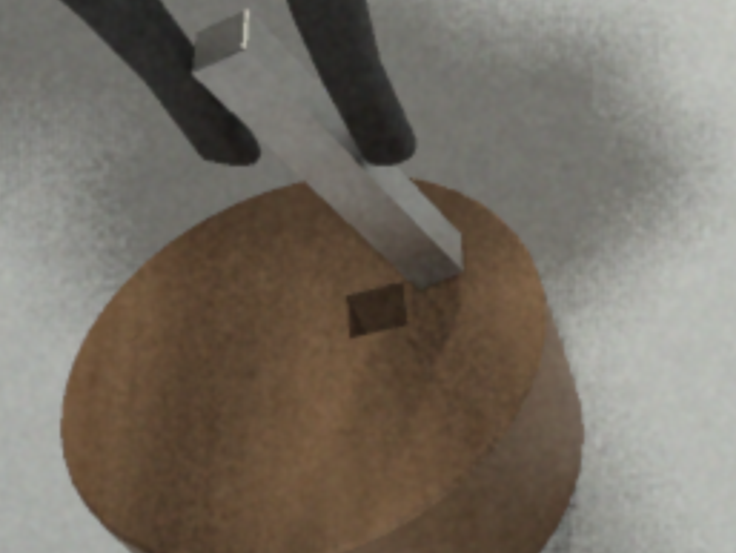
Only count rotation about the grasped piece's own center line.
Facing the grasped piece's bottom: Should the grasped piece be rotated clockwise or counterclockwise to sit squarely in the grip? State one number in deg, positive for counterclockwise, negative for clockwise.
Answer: 14

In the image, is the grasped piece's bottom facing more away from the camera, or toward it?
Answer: Away

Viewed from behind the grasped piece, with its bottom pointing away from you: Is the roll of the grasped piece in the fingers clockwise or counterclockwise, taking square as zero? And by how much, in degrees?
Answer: Counterclockwise, 14°
